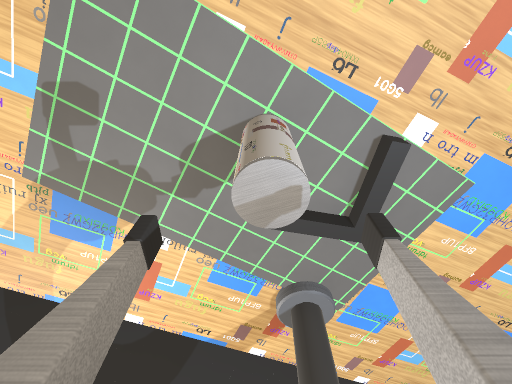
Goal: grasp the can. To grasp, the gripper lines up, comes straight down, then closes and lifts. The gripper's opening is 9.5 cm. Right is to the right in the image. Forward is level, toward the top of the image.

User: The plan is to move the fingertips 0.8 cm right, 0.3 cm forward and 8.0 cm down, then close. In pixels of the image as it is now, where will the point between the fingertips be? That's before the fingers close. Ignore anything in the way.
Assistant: [270, 160]

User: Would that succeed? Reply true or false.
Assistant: true

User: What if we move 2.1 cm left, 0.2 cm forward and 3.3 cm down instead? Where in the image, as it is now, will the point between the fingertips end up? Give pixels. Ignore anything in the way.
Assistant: [224, 190]

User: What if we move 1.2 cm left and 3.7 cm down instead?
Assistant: [240, 191]

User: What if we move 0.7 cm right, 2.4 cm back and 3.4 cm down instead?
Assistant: [270, 228]

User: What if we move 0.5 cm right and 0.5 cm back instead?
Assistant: [272, 237]

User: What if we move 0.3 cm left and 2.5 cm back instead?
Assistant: [253, 267]

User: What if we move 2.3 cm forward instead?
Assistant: [261, 185]

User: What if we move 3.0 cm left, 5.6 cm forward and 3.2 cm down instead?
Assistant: [197, 91]

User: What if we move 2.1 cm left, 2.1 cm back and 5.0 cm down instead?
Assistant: [228, 210]
